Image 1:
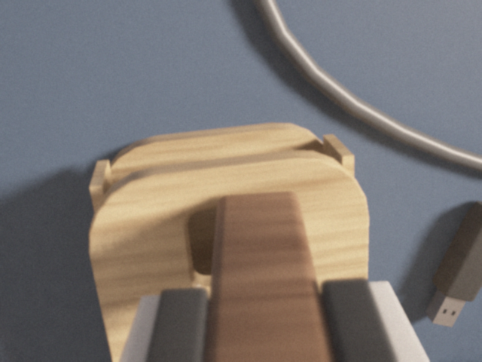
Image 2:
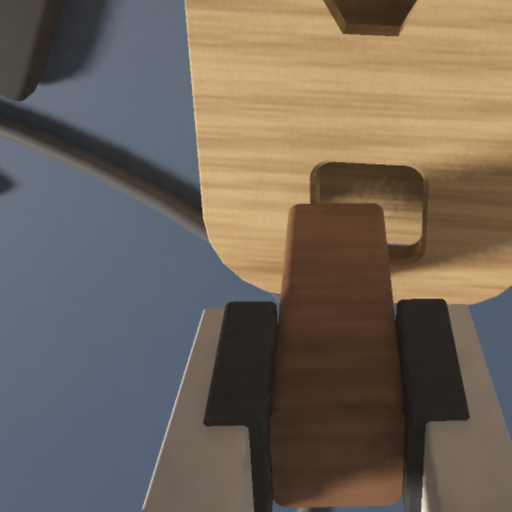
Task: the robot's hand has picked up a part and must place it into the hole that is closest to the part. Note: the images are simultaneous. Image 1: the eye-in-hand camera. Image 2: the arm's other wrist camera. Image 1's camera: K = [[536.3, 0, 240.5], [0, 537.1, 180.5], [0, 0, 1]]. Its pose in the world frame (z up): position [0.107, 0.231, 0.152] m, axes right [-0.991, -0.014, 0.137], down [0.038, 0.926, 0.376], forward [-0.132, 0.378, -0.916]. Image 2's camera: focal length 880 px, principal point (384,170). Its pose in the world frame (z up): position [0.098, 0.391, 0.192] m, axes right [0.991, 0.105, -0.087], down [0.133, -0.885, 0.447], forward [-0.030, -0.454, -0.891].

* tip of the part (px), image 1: (260,228)
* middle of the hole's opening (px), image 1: (234,248)
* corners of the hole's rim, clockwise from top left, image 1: (185,214), (275,202), (279,279), (195,291)
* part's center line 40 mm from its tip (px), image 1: (267,336)
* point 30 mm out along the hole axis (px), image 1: (253,319)
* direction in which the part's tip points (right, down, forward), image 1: [0.00, -0.40, 0.92]
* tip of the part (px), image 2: (336,244)
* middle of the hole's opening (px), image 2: (368,214)
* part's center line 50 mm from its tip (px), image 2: (337,404)
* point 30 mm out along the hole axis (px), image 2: (351,296)
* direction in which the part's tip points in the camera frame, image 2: [-0.05, -0.44, 0.90]
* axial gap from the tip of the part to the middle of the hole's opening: 2.9 mm
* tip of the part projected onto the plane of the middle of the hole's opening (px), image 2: (338,237)
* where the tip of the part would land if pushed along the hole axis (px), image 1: (258,223)

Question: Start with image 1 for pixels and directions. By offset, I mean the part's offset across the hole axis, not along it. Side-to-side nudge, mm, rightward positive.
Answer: -7.5 mm

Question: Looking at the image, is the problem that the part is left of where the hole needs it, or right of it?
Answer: It's right of it.

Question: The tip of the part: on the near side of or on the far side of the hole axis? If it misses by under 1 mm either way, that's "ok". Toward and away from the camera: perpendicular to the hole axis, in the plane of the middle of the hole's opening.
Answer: near side

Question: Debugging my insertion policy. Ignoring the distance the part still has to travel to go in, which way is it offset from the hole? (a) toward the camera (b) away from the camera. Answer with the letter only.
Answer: a
